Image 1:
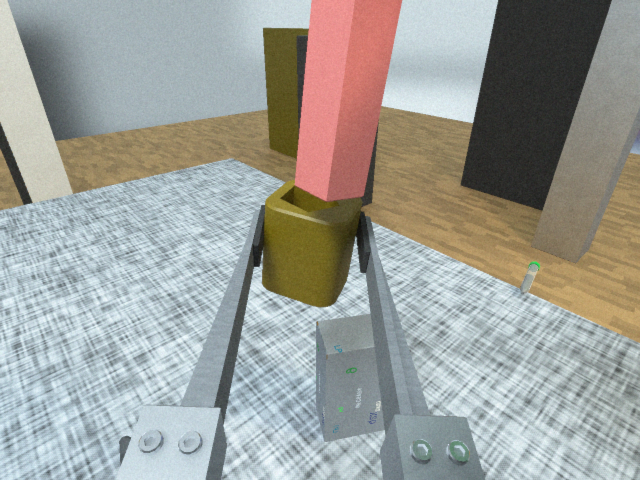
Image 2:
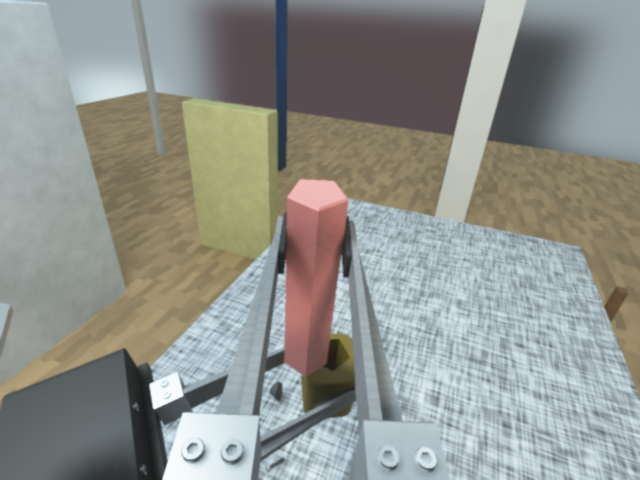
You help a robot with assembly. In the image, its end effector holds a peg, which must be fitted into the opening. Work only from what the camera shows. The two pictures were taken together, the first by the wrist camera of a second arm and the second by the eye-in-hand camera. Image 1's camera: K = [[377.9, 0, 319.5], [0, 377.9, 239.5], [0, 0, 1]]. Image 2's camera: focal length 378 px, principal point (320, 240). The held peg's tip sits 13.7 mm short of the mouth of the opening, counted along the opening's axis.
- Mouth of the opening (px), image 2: (330, 353)
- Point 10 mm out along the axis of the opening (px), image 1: (313, 174)
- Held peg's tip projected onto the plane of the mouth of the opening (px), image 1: (324, 223)
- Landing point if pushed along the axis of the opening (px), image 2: (304, 372)
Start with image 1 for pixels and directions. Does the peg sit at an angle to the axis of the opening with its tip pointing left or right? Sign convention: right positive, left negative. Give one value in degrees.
0
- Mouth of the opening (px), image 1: (310, 197)
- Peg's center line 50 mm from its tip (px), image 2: (310, 294)
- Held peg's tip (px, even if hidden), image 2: (305, 358)
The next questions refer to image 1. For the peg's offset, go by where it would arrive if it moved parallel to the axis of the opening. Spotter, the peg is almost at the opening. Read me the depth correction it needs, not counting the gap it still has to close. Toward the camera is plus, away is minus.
-19 mm
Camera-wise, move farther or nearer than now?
Farther
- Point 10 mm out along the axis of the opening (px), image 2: (331, 342)
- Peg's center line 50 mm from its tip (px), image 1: (354, 16)
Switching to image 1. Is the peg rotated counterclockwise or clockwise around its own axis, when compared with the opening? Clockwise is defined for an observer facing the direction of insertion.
Clockwise
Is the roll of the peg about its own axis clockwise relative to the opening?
Yes
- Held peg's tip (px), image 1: (329, 188)
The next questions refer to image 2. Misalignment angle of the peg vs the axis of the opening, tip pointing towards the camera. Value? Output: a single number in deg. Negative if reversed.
0
